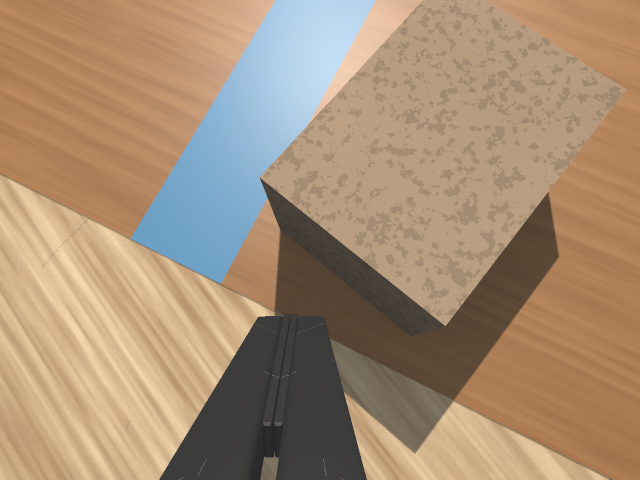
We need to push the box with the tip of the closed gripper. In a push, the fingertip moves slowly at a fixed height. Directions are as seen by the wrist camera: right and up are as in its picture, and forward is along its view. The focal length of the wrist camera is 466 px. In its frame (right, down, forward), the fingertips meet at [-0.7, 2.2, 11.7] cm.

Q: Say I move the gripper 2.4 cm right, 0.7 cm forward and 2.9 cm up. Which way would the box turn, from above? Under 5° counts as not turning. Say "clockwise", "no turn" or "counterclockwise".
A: no turn
